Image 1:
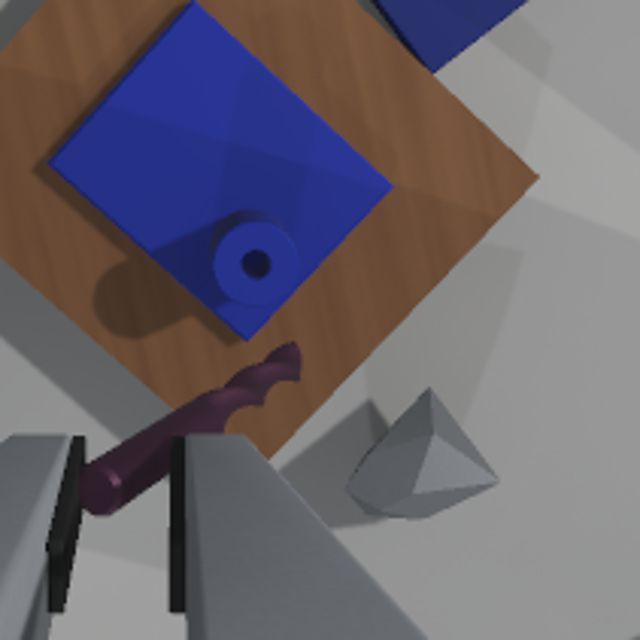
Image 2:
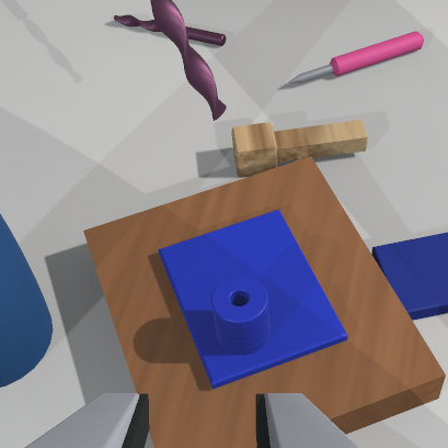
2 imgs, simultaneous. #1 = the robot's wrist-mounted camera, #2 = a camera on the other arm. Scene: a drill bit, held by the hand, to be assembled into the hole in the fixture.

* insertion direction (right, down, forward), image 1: [0.00, -0.17, 0.99]
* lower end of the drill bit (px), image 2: (219, 113)
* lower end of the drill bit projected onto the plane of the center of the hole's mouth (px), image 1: (260, 265)
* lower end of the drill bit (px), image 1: (293, 360)
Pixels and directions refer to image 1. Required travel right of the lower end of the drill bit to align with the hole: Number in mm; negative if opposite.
-0.9
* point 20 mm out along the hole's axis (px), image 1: (262, 284)
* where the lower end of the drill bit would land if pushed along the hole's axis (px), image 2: (241, 298)
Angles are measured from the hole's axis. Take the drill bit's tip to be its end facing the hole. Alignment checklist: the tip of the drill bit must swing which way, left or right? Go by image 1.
left
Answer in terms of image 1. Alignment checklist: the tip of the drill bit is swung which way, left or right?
right
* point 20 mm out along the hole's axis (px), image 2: (234, 257)
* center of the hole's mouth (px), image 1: (255, 265)
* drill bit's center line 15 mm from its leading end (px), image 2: (188, 55)
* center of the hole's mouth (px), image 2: (239, 297)
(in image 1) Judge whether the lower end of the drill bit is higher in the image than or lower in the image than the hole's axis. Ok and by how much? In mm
0.1 mm lower
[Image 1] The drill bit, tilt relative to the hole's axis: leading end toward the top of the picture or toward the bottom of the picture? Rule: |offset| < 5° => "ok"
ok
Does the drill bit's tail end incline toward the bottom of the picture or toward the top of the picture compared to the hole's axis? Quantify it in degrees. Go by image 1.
1° up
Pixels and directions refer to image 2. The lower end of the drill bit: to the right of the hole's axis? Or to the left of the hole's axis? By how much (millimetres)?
0.7 mm right
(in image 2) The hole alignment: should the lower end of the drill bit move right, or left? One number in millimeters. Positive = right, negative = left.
-0.7
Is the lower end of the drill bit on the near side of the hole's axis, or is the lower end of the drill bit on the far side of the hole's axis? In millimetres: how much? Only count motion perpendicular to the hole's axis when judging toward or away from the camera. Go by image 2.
0.5 mm to the near side
